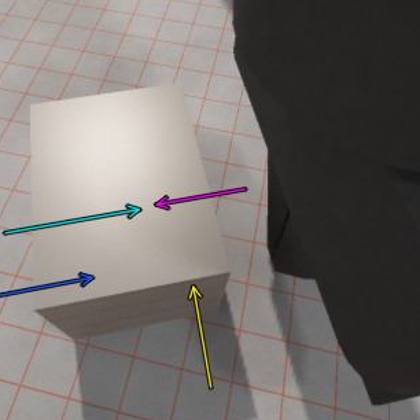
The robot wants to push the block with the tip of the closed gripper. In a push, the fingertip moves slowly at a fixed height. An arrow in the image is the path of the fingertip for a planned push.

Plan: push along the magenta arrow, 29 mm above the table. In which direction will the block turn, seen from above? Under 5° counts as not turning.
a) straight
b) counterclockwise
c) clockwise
a

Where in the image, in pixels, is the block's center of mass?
(127, 211)

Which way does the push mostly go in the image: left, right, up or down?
left

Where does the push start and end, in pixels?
From (245, 189) to (156, 204)
